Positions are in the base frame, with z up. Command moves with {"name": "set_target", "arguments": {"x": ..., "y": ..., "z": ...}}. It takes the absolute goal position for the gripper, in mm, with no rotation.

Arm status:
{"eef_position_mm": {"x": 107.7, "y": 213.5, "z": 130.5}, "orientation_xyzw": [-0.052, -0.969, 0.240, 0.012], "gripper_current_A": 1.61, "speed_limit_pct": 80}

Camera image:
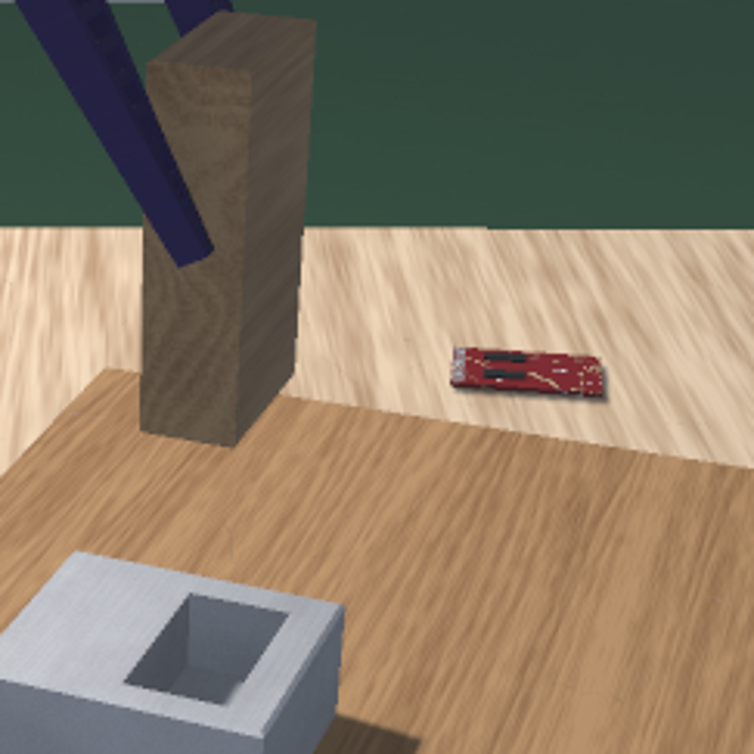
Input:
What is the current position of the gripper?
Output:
{"x": 107.7, "y": 213.5, "z": 130.5}
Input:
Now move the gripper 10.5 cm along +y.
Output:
{"name": "set_target", "arguments": {"x": 107.7, "y": 318.5, "z": 130.5}}
